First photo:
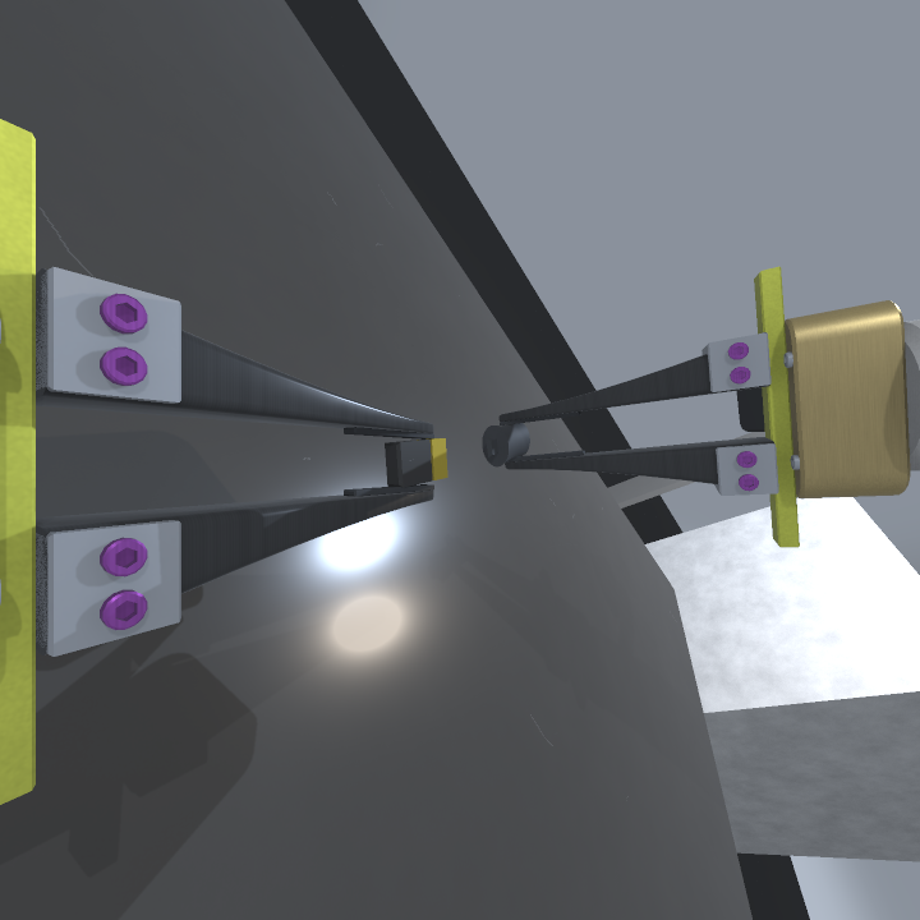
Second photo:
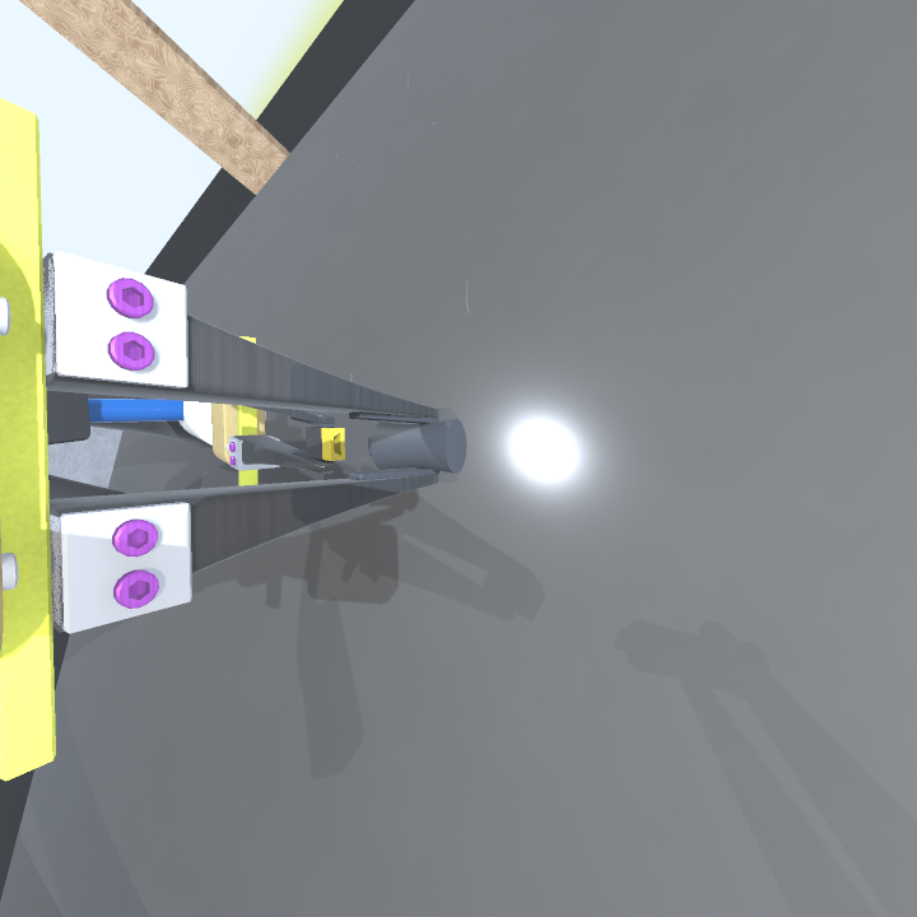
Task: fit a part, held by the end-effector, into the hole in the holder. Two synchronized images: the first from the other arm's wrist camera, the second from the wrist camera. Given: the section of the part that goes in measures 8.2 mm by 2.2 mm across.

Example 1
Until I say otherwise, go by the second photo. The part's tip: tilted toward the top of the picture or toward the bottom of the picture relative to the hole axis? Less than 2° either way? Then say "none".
down

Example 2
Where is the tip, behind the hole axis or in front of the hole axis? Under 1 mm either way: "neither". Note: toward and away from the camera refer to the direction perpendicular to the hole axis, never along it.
in front

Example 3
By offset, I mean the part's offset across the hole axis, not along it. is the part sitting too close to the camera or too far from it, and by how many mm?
too close to the camera, 3.3 mm

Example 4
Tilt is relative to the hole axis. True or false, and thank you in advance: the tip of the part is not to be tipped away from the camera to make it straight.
False

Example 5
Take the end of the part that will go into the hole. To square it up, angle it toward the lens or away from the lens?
Away from the lens

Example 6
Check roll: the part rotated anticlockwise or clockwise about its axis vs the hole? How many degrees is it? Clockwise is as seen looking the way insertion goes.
clockwise, 4°

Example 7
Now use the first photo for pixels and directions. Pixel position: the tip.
(489, 448)

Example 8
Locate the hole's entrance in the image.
(439, 457)

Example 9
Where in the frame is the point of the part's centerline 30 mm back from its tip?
(512, 440)

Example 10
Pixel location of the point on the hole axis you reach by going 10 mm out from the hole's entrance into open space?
(455, 455)

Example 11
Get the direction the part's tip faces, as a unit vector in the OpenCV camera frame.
[-0.44, 0.14, -0.89]

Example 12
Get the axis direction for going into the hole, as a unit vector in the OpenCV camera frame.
[-0.59, 0.10, -0.80]

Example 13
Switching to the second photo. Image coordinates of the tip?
(369, 446)

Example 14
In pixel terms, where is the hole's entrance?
(337, 444)

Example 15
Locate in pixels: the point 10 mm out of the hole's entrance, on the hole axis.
(350, 445)

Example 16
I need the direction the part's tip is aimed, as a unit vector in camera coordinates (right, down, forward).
[-0.80, -0.02, 0.60]

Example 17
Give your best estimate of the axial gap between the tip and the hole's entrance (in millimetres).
29.3 mm

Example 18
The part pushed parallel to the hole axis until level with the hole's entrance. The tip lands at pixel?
(330, 441)

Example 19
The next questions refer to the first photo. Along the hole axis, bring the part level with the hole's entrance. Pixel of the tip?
(446, 454)
